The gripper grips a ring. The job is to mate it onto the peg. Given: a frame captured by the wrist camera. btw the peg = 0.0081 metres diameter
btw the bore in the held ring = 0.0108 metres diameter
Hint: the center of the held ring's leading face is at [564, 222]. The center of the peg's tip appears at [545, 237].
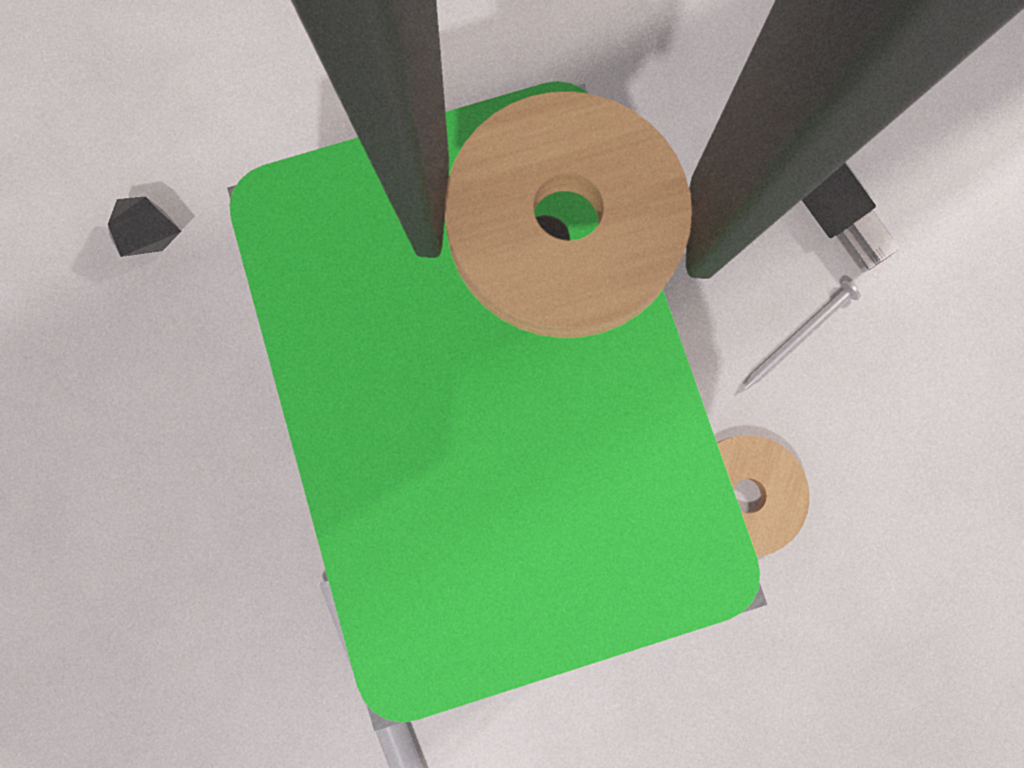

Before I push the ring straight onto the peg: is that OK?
Not yet. Shift the ring 3 mm to the left and 2 mm toward the viewer. Then slide it straight on.
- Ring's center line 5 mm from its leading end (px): [567, 211]
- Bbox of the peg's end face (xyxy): [524, 217, 567, 258]
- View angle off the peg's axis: 19 deg
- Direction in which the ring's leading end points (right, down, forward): [-0.02, 0.18, 0.98]
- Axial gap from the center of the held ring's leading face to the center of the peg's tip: 2 mm
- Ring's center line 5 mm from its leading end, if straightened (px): [566, 211]
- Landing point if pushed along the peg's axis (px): [564, 227]
